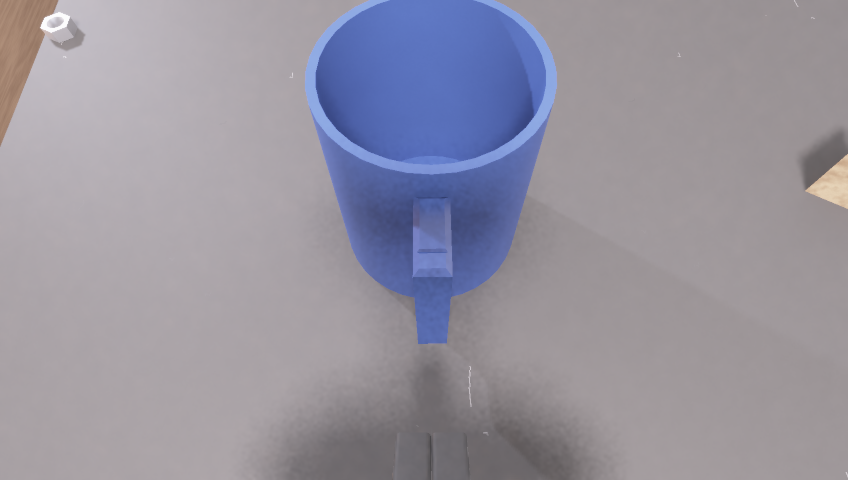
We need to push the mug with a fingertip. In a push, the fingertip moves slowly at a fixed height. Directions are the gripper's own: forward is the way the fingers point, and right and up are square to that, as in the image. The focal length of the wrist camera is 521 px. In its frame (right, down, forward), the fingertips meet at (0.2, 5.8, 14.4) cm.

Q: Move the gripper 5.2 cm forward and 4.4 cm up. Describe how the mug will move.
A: It slides along with almost no turn.

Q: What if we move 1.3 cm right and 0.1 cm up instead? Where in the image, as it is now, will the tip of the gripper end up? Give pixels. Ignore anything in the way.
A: (479, 448)
